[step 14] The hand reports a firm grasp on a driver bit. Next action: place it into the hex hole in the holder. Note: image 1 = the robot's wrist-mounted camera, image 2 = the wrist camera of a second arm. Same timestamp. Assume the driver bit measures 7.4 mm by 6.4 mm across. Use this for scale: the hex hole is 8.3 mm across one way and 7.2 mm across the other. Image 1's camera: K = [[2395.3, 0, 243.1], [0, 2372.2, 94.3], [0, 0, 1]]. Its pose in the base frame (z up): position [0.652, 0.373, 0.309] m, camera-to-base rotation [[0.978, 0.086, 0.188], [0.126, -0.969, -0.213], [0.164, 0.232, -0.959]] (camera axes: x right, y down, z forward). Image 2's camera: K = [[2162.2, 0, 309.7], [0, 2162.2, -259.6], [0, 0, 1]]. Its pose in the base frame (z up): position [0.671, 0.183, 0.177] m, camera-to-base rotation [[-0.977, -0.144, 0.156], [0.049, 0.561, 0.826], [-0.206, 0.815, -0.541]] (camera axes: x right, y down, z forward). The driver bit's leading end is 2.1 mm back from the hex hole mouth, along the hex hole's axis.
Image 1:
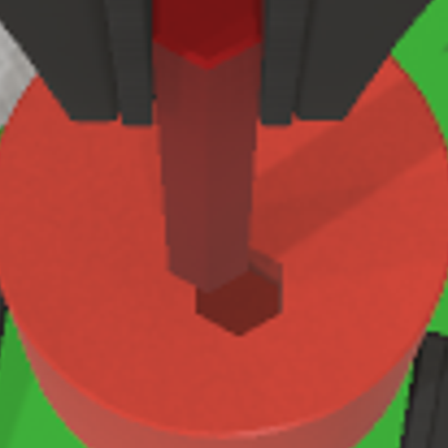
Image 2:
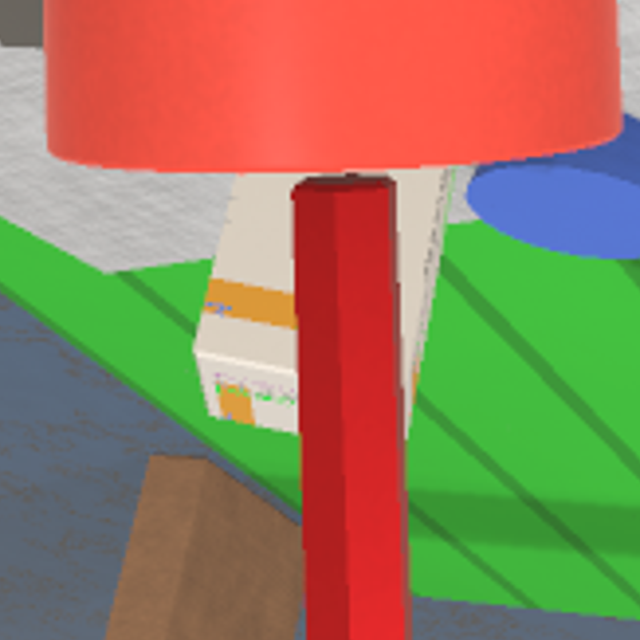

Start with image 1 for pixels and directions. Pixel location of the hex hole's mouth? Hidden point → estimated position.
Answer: [238, 288]
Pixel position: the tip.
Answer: [207, 250]
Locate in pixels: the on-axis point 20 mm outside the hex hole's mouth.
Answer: [241, 231]
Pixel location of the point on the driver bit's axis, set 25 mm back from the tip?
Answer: [207, 171]
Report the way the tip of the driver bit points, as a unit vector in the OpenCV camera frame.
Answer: [-0.01, 0.29, 0.96]
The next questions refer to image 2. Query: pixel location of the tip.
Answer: [343, 178]
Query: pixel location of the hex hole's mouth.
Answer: [297, 151]
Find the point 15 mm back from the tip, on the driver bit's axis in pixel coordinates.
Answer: [351, 408]
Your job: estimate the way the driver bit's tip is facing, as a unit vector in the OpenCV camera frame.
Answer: [-0.03, -1.00, 0.09]
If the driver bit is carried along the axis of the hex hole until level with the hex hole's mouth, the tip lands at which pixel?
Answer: [342, 146]
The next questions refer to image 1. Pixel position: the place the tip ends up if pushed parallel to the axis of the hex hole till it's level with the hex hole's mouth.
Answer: [207, 256]
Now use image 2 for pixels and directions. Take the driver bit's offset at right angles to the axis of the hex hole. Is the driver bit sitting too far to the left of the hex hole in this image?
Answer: No
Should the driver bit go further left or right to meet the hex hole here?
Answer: left
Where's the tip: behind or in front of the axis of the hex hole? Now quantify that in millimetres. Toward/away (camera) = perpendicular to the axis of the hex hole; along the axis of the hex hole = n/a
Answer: 2 mm behind
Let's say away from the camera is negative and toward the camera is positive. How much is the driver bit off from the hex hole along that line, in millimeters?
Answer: -2 mm
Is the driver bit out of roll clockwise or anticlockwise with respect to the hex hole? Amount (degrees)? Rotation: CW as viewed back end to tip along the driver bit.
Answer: 0°
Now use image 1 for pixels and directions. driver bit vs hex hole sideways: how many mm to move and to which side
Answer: 3 mm, right
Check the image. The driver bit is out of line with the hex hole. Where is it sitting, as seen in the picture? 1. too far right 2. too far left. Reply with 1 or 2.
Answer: 2
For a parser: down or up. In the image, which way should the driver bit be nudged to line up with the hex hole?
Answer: down
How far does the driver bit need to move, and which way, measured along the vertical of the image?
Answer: 3 mm toward the bottom
